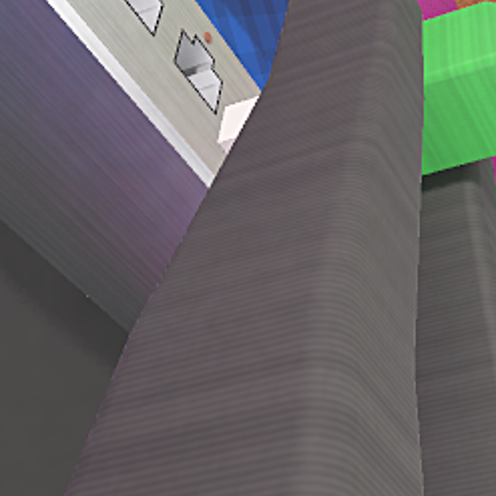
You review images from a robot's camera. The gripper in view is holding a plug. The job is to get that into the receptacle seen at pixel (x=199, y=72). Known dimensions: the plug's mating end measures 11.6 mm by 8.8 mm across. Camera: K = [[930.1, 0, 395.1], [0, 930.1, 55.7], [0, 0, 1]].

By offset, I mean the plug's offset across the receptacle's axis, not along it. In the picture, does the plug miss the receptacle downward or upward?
It misses downward in the picture.

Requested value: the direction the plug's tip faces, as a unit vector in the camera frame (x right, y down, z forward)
[-0.92, 0.29, 0.26]

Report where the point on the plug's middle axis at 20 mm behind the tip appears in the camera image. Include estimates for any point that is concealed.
[376, 112]

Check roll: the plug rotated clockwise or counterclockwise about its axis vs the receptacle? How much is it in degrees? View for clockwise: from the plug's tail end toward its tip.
1.4 deg clockwise

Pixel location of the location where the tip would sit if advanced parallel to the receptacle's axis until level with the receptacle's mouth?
[148, 180]

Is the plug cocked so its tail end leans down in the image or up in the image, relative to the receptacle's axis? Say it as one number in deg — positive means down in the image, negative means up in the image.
0.0

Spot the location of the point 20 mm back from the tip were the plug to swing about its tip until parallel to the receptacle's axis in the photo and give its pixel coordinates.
[376, 112]

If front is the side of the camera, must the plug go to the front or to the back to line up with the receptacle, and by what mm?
To the back, 24.4 mm.

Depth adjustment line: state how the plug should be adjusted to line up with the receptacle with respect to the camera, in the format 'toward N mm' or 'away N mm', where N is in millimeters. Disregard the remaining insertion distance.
away 24.4 mm

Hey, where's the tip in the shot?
[241, 152]

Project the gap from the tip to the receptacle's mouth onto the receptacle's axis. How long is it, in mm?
14.9 mm

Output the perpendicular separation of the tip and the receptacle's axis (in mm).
27.8
